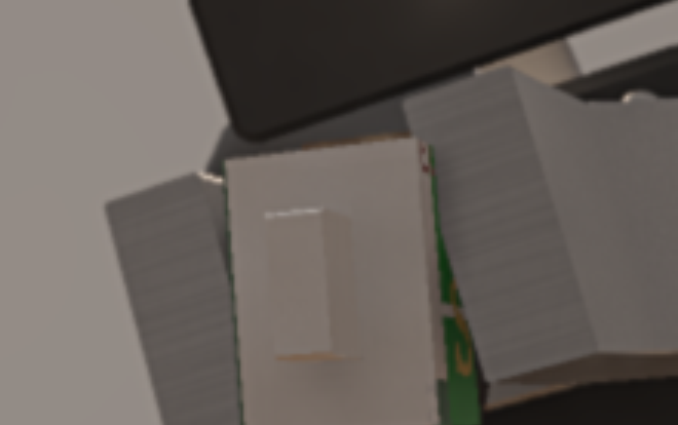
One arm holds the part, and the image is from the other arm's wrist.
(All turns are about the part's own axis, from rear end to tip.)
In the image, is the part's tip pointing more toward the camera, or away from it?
toward

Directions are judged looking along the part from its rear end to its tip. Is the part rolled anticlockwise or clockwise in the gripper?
anticlockwise

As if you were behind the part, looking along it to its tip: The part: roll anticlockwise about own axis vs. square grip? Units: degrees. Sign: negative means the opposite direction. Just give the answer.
+12
